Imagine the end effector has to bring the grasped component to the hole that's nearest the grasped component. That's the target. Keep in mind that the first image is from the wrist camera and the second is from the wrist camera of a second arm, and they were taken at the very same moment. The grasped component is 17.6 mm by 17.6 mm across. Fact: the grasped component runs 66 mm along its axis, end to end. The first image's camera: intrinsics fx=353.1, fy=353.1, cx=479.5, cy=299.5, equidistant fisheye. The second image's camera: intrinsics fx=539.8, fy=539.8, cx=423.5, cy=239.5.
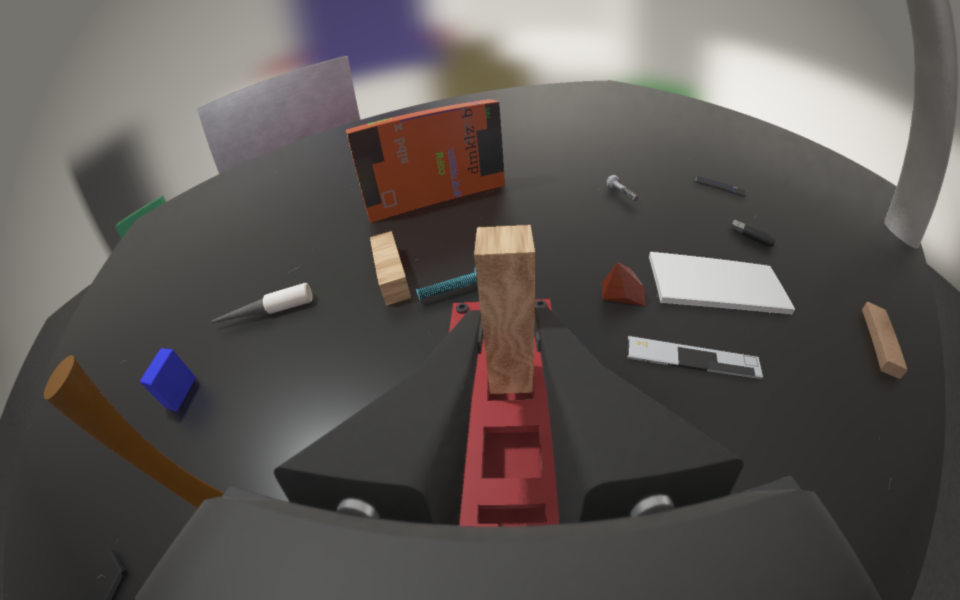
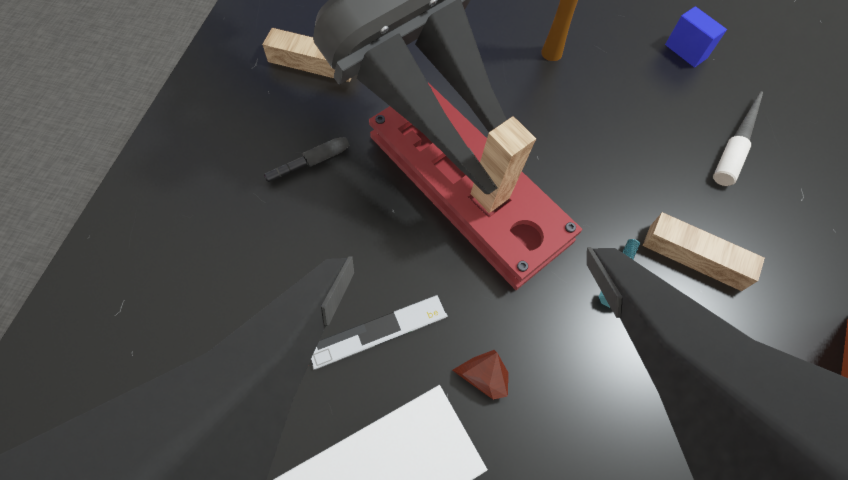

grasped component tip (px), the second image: (490, 195)
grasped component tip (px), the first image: (511, 376)
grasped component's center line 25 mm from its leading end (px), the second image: (497, 175)
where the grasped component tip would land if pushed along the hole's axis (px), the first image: (511, 381)
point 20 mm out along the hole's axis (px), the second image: (494, 181)
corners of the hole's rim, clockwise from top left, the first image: (489, 364), (531, 363), (534, 398), (488, 400)
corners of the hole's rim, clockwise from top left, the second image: (468, 196), (490, 180), (511, 200), (488, 217)

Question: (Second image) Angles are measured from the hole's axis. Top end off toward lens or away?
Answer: toward

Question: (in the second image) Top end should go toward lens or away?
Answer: away
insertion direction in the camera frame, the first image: [0.09, 0.75, 0.66]
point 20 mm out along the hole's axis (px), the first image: (509, 351)
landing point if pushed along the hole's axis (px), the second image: (489, 198)
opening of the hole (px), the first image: (510, 381)
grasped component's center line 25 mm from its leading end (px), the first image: (509, 335)

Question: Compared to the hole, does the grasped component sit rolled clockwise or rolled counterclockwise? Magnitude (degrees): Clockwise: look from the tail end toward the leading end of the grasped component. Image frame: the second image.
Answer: 0.0°
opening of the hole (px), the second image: (489, 198)

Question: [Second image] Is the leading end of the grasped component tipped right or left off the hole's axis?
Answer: left
